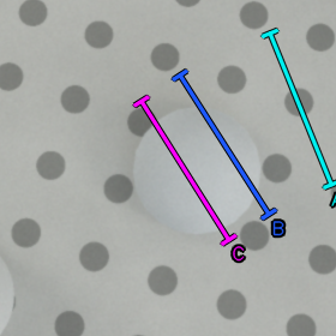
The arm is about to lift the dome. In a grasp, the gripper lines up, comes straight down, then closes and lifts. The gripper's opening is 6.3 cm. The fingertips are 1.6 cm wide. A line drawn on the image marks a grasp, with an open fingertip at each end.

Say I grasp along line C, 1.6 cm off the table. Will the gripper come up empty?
Yes
